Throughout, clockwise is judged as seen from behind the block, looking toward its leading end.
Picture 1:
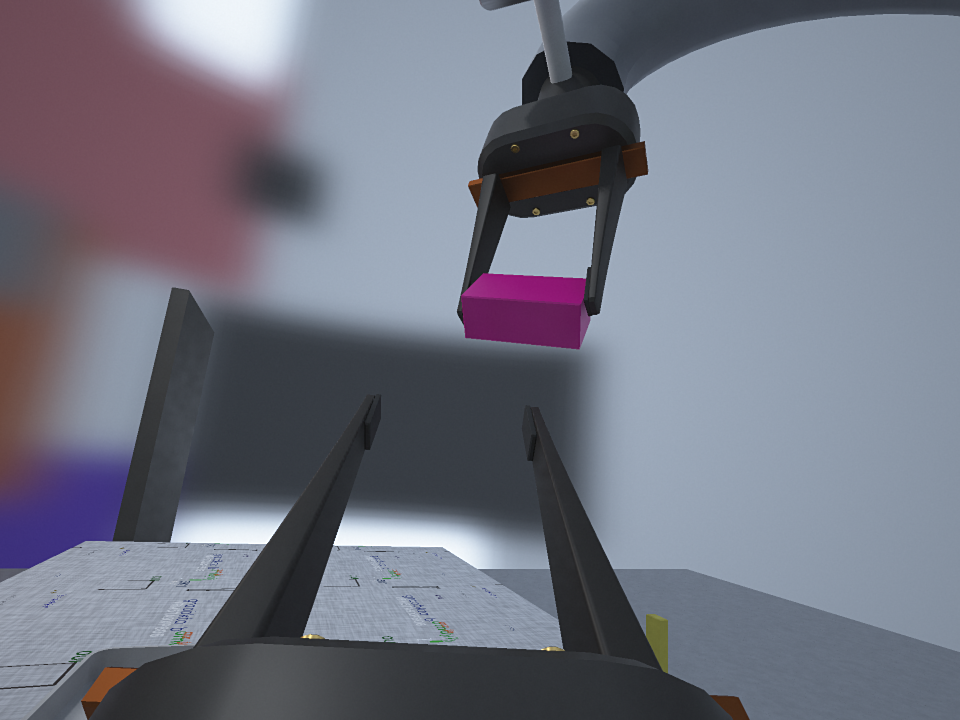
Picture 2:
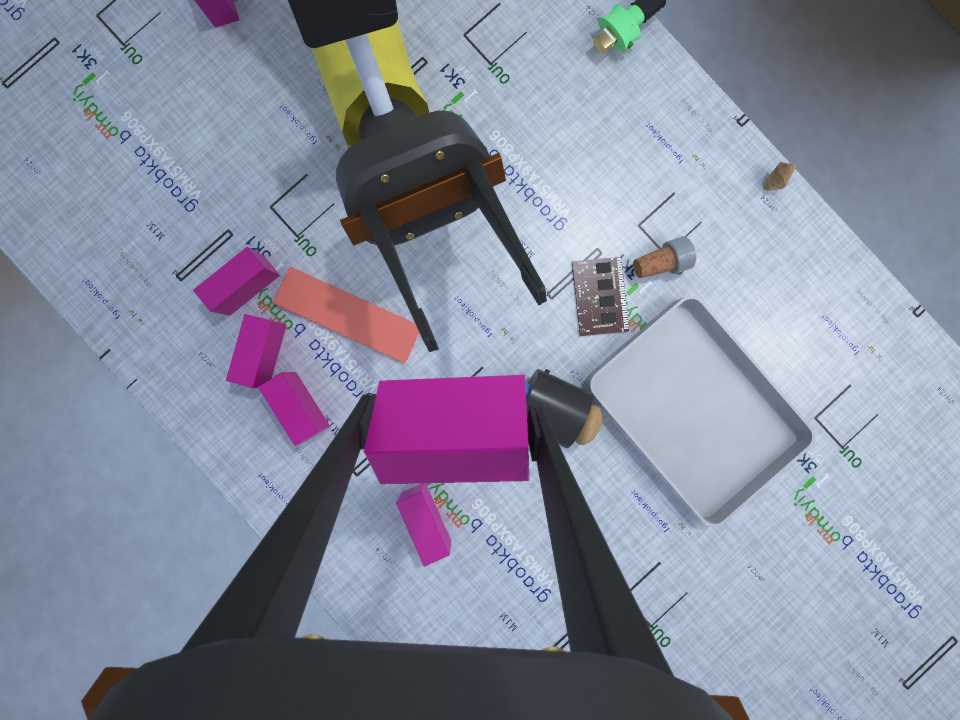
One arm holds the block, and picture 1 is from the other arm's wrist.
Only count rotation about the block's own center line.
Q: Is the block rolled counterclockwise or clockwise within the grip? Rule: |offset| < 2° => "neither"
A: counterclockwise
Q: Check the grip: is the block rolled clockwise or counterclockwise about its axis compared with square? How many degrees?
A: counterclockwise, 10.4°
